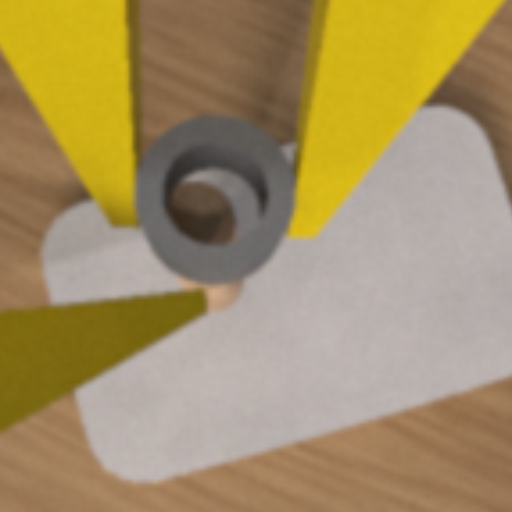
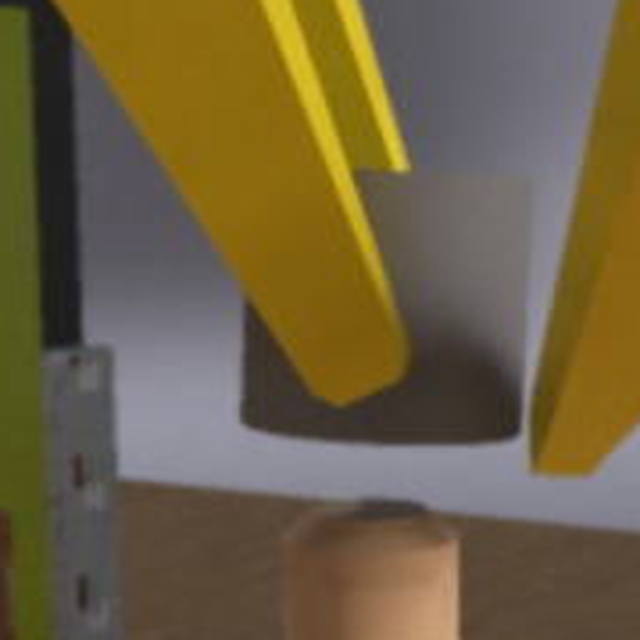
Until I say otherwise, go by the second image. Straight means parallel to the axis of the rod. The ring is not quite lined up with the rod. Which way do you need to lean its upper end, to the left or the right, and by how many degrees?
To the left, 3.5°

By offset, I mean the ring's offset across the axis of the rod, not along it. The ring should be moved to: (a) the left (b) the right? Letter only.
a

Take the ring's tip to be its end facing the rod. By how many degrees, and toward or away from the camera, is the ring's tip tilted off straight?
2.5 degrees, toward the camera.

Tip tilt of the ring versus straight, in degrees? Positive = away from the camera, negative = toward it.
-2.5°

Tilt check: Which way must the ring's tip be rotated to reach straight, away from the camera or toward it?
The tip must be rotated 2.5° away from the camera.

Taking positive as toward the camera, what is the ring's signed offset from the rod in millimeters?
-3.1 mm

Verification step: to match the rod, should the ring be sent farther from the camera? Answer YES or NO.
NO

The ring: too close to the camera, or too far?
Too far
